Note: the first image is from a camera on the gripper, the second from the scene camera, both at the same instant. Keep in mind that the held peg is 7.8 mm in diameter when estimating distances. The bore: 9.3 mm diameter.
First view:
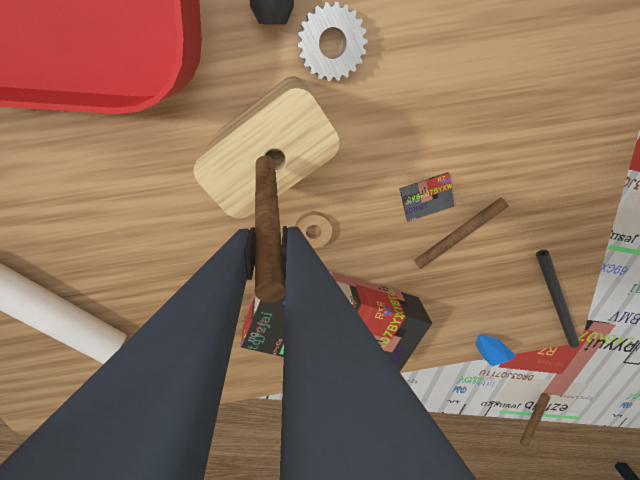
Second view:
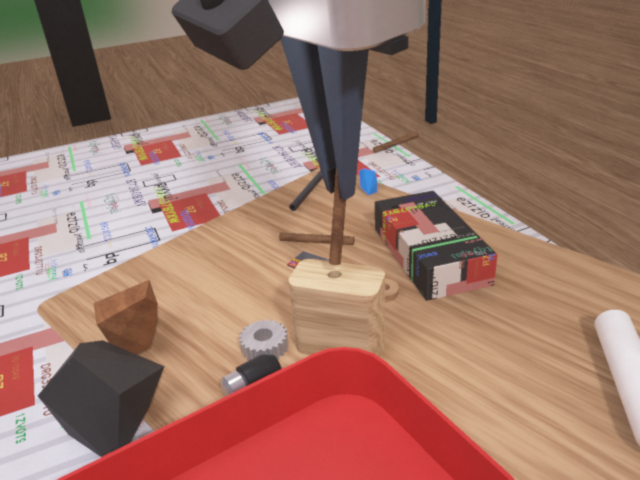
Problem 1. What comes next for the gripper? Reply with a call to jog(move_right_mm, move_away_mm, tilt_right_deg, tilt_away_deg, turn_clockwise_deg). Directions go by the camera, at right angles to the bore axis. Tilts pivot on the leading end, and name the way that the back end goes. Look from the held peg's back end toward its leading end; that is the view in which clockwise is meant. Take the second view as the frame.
jog(-0.9, 3.7, -7, -9, 0)
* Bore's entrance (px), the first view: [274, 160]
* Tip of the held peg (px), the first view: [265, 164]
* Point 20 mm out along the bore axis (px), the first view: [274, 174]
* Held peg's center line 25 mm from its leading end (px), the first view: [266, 198]
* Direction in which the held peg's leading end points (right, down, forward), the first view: [-0.13, -0.63, 0.77]
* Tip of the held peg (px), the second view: [334, 262]
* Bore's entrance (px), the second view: [334, 273]
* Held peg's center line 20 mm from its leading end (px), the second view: [337, 234]
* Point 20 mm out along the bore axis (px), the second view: [332, 248]
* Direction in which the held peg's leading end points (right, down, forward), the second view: [-0.06, 0.92, 0.39]
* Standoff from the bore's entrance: 11.4 mm
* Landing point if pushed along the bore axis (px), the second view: [335, 277]
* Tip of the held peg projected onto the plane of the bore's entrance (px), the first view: [266, 156]

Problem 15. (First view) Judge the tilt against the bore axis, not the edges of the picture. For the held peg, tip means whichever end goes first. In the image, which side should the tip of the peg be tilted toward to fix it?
Right

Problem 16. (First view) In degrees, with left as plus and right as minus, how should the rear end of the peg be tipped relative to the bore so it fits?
+4°
